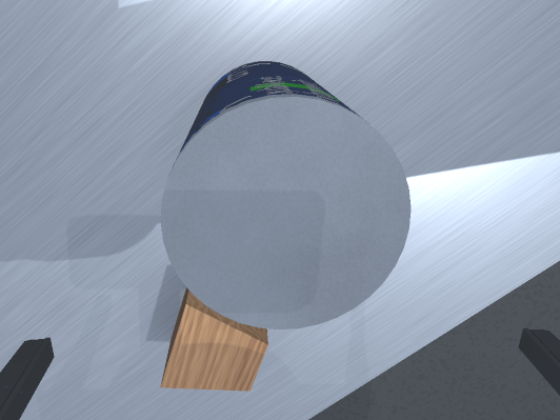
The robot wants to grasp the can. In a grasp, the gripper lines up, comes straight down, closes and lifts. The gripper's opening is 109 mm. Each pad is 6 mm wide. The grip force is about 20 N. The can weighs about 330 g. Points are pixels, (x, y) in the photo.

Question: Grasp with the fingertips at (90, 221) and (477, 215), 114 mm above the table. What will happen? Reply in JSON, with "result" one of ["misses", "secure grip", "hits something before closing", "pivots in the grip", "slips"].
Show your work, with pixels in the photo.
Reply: Way in: clear.
The fingers overlap it by 8 mm from their tips.
Width at the pads: 65 mm
Once gripped, the pads press on it head-on.
Weight: about 330 g
Center of mass: (272, 163), 2 mm horizontally from the middle of where it's gripped
The pads can hold that.
Answer: {"result": "secure grip"}
